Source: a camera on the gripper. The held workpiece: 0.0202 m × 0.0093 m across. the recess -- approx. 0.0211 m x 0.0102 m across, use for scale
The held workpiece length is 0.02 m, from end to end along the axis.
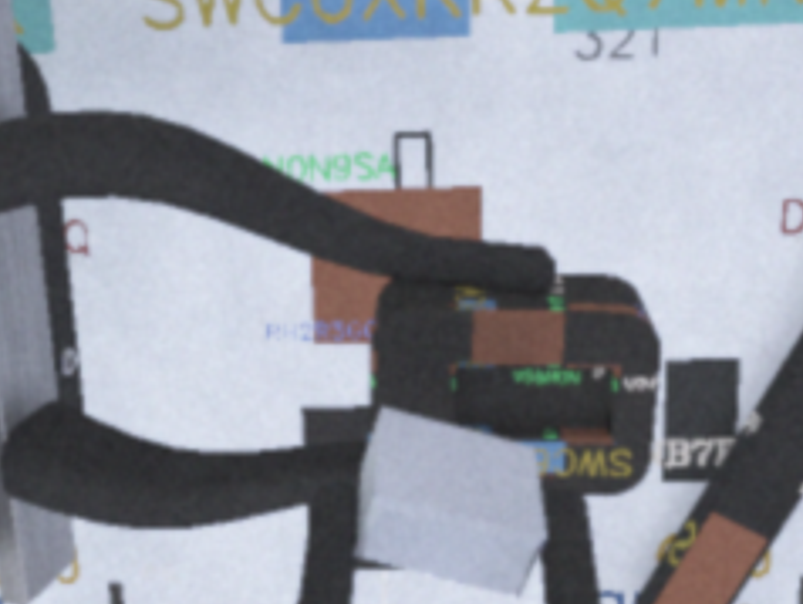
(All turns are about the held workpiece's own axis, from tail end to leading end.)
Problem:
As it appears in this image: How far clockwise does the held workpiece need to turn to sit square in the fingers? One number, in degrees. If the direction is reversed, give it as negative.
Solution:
-16.2

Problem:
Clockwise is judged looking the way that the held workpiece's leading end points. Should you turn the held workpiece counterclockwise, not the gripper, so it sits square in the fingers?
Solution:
Yes

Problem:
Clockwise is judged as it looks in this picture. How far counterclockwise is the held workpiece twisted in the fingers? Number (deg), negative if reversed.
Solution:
-16.2
